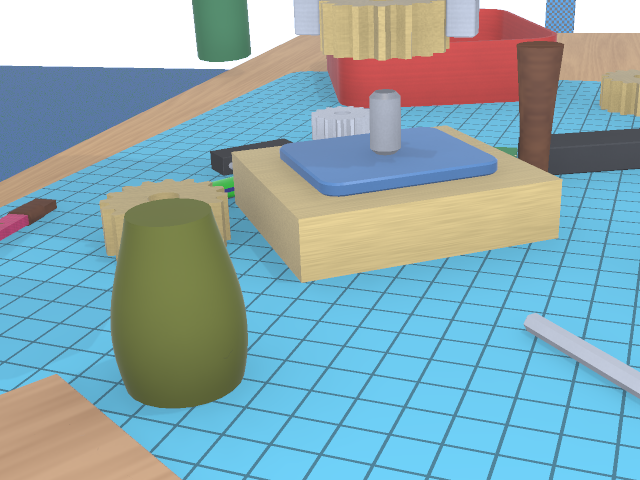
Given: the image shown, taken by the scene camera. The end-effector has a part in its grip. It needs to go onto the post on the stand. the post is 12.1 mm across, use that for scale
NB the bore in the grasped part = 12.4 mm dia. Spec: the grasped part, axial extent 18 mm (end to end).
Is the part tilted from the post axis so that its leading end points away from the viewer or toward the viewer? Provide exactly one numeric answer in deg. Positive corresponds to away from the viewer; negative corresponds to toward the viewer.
0.0

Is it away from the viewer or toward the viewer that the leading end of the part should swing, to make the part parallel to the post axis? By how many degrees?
0.0°
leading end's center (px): [384, 49]
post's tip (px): [384, 91]
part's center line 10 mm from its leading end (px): [384, 22]
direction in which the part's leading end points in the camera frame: [0.04, 0.93, 0.36]
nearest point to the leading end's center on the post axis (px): [384, 49]
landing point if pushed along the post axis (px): [384, 91]
